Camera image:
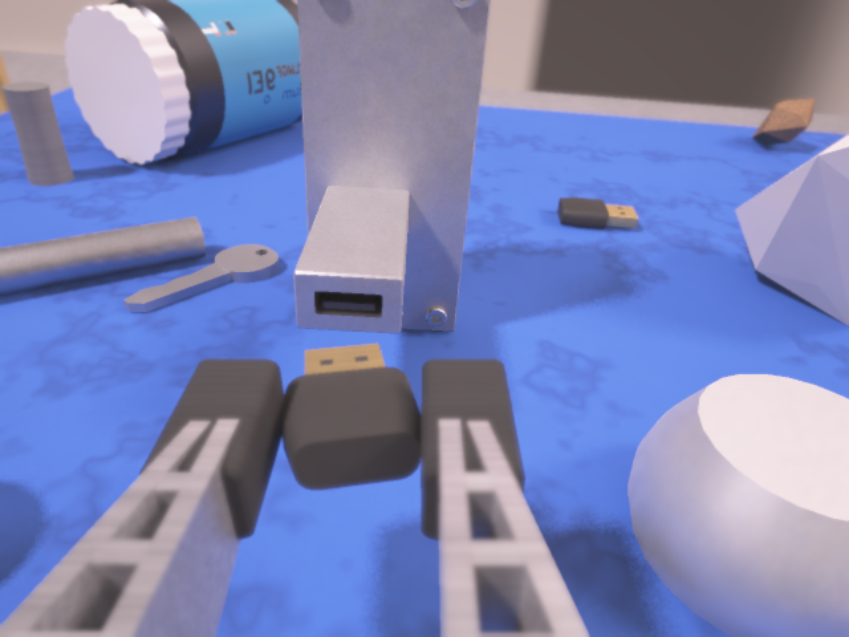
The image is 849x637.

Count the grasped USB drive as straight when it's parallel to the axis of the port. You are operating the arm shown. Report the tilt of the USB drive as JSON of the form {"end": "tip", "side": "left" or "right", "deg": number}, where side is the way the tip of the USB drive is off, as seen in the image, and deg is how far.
{"end": "tip", "side": "left", "deg": 8}

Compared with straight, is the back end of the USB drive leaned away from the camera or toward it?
Toward the camera

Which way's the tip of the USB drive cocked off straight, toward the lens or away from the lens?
Away

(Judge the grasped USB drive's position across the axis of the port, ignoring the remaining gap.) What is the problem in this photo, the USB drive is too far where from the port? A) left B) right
B

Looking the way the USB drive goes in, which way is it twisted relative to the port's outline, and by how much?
Counterclockwise, 4°
